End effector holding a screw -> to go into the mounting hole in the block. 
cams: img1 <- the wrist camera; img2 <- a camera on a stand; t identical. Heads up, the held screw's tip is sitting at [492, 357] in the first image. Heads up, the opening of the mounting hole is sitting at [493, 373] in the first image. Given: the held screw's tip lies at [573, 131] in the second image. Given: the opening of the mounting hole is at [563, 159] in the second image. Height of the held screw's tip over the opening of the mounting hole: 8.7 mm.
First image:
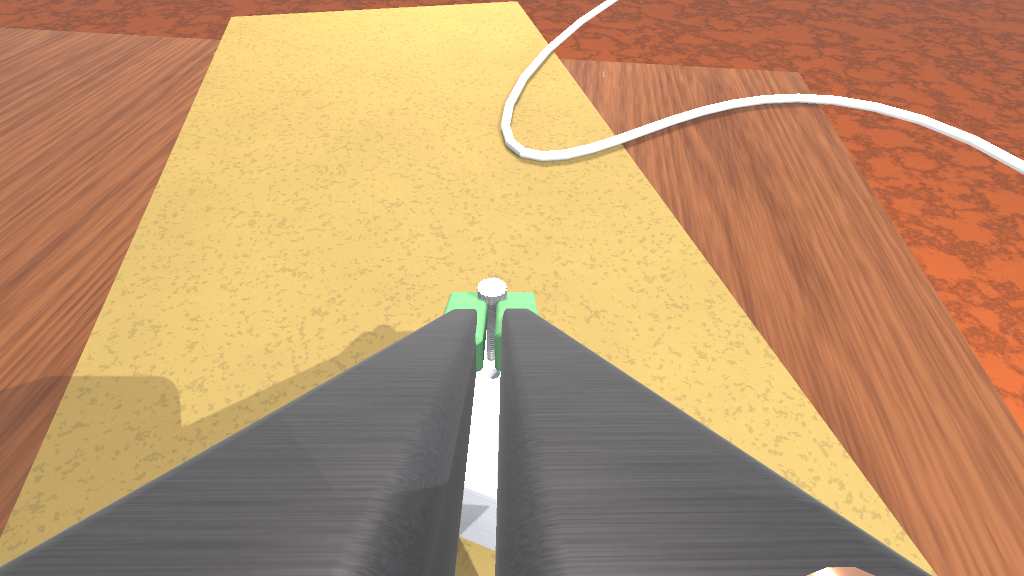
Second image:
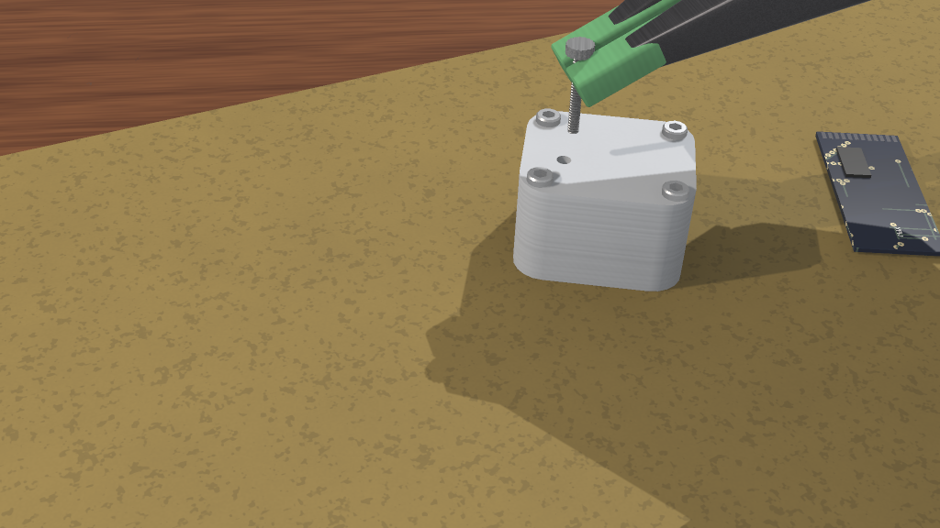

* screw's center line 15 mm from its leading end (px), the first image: [492, 317]
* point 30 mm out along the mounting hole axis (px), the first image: [491, 295]
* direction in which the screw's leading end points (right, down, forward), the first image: [-0.02, 0.75, 0.66]
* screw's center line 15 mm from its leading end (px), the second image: [577, 80]
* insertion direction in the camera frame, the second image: [-0.04, 0.78, 0.63]
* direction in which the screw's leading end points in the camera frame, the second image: [-0.02, 0.78, 0.62]
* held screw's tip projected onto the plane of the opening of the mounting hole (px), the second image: [570, 159]
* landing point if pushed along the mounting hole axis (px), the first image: [492, 378]

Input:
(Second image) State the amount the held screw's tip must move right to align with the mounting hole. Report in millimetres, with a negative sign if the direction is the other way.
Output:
-1.6

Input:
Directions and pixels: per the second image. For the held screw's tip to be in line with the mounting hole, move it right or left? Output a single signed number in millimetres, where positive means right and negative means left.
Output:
-1.6
